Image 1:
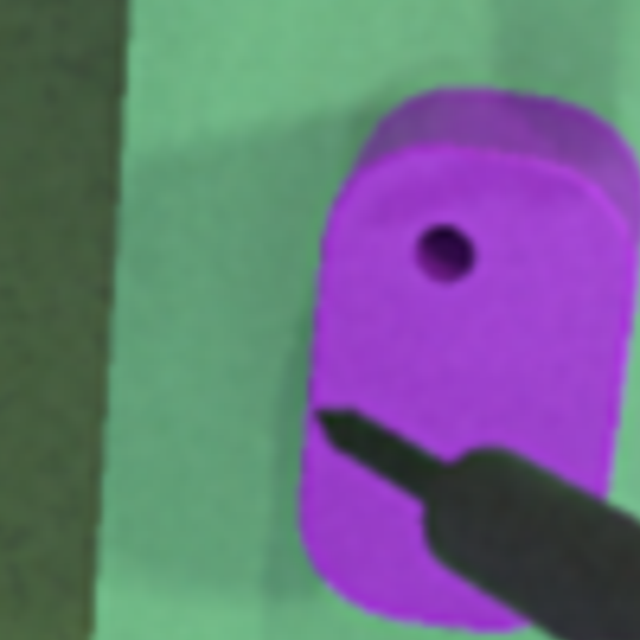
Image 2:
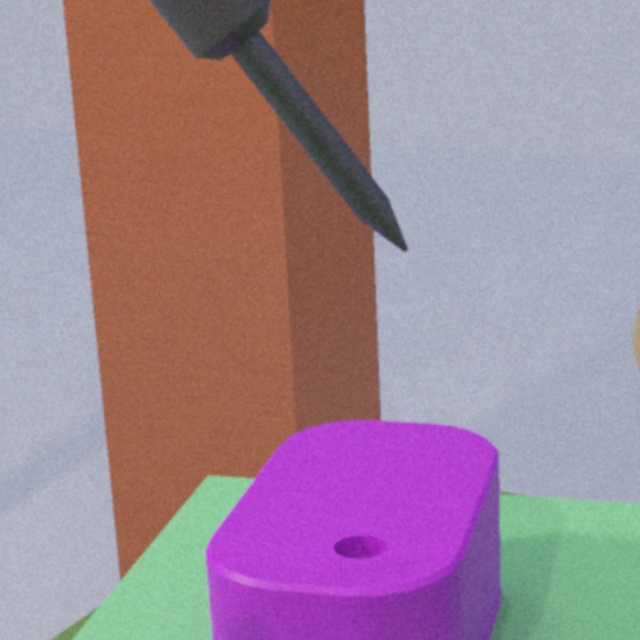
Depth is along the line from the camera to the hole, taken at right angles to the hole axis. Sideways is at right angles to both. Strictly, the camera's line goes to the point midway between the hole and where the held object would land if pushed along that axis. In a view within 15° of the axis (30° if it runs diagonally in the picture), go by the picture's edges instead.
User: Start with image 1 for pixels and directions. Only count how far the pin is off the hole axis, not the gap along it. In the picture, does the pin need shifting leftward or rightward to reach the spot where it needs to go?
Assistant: It needs shifting rightward.
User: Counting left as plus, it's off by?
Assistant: 5.6 mm
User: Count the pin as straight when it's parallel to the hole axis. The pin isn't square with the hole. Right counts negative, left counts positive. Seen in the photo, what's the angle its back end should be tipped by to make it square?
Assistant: 28°
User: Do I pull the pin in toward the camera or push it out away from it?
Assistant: Pull it in toward the camera, 4.6 mm.
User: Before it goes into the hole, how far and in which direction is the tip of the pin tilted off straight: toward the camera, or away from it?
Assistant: 20° away from the camera
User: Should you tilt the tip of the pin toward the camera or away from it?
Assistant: toward
